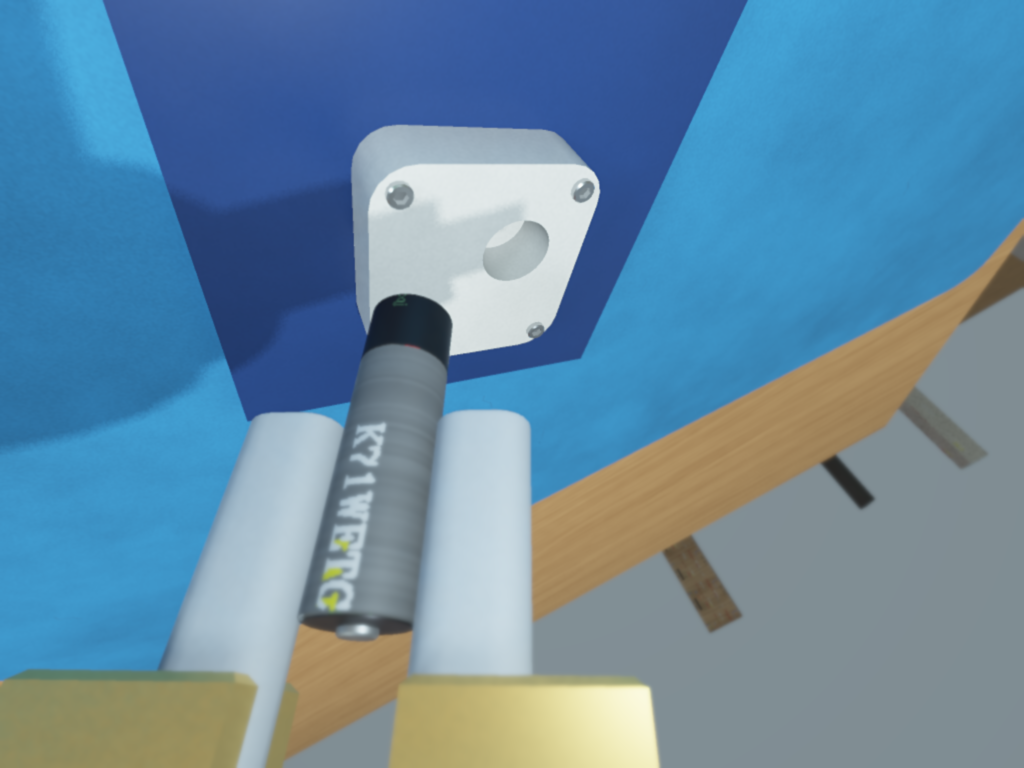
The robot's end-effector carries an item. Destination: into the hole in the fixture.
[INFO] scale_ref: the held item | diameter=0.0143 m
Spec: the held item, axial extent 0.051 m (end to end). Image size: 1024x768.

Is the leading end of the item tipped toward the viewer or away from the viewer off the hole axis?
away

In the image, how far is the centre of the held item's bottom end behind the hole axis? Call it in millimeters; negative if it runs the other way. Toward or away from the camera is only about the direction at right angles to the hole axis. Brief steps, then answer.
Leading end at (413, 320), hole at (516, 252)
Gap along the axis ≈ 19.4 mm
Pushed straight in, it lands at (386, 254)
Its miss has a component of 59.7 px toward the viewer
Scale that way ≈ 3.61 px/mm
Offset = 59.7 / 3.61 = 16.5 mm
=> -16.5

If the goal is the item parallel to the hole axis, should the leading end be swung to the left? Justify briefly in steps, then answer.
Leading end at (413, 320)
50 mm back along its center line: (358, 626)
If it were straight, that would be at (524, 592)
The difference has a component of 153.3 px to the left
At about 8.04 px/mm, that's 153.3 / 8.04 = 19.1 mm
Its back end leans asin(19.1 / 50) = 22° that way, so its leading end points to the right
=> yes

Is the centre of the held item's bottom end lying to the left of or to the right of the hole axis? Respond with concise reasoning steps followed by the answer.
Leading end at (413, 320), hole at (516, 252)
Gap along the axis ≈ 19.4 mm
Pushed straight in, it lands at (386, 254)
Its miss has a component of 115.6 px to the left
Scale that way ≈ 4.65 px/mm
Offset = 115.6 / 4.65 = 24.9 mm
=> left
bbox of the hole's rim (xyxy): [482, 220, 549, 280]
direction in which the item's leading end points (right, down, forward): [0.01, -0.81, 0.58]
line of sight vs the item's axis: 48 degrees
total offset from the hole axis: 29.9 mm
